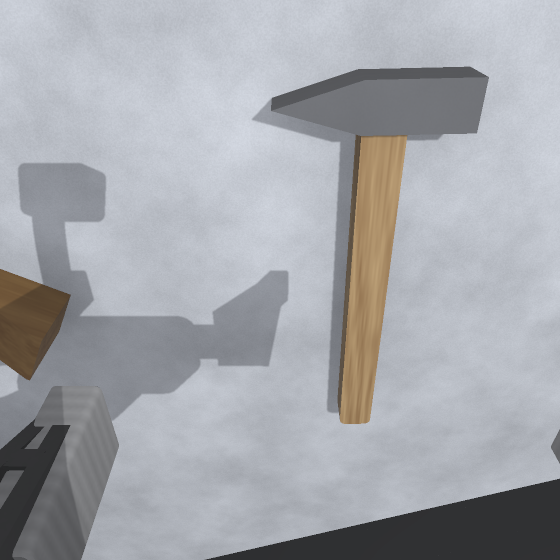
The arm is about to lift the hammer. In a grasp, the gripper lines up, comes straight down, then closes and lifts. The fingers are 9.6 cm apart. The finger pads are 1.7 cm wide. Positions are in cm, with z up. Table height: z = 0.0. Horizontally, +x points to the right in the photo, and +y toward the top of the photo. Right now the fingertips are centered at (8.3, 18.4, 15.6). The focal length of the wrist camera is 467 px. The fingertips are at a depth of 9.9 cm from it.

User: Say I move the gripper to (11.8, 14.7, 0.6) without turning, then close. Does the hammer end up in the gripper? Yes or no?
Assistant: Yes
